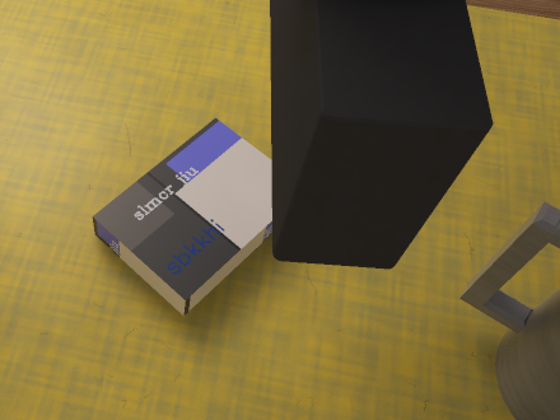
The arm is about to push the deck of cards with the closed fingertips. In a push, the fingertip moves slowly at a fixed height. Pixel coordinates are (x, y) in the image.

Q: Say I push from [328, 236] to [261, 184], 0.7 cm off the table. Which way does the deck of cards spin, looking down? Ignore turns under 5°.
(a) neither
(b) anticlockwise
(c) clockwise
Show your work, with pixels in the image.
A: In the image, it goes mostly left.
The center of mass is at [200, 211].
The push's line passes above the center of mass.
Pushing left, above the center of mass, turns it counterclockwise.
Answer: b
